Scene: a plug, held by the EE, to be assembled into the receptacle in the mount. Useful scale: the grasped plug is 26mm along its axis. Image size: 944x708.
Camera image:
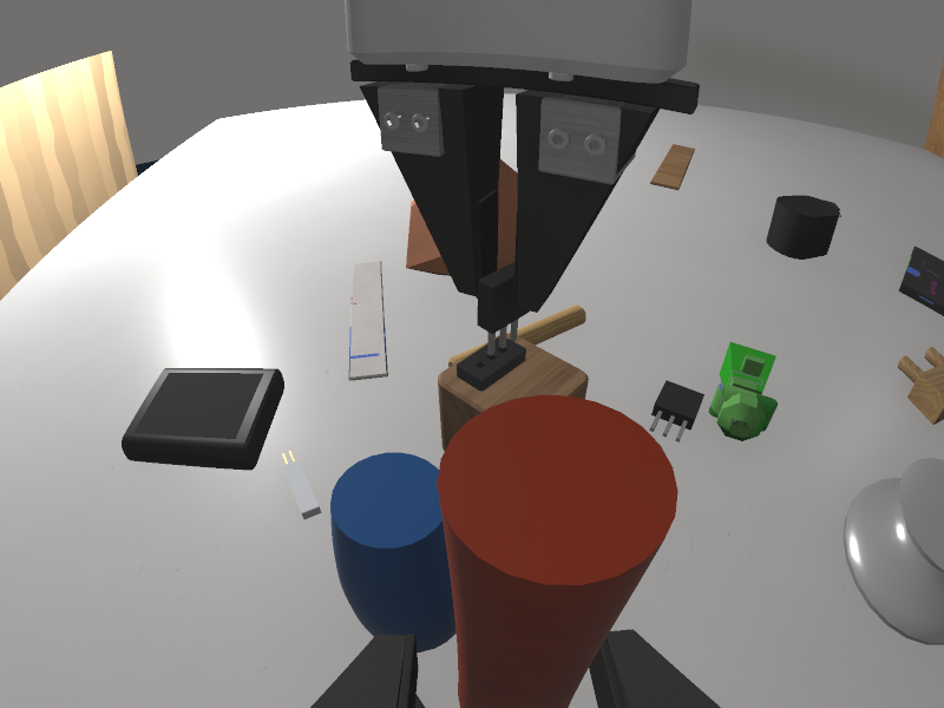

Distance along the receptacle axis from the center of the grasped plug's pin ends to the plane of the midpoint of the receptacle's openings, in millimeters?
1.2 mm
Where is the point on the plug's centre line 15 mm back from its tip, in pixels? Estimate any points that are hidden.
(504,306)
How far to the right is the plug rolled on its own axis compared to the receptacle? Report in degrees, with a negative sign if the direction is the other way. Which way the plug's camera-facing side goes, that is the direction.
-2
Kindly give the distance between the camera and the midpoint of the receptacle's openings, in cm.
16.0 cm
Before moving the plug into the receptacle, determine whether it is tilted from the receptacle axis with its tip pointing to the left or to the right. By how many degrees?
1 deg left
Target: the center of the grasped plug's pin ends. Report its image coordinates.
(502,346)
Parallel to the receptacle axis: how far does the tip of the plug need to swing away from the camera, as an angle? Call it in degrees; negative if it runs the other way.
-1
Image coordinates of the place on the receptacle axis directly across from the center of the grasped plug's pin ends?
(492,353)
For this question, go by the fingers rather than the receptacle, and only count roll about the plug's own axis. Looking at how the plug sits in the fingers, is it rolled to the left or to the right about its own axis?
left
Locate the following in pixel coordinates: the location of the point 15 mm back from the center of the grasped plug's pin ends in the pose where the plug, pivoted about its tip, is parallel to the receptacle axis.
(503,305)
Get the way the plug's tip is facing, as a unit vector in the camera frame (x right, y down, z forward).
[-0.01, 0.78, 0.63]
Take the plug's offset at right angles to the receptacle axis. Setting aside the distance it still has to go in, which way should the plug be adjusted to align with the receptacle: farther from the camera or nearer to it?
Nearer
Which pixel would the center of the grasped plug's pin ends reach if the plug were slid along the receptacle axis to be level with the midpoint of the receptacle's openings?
(502,349)
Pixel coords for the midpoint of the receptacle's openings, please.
(492,356)
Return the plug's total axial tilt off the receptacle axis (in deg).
1
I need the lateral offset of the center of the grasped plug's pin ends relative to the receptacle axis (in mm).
4.9
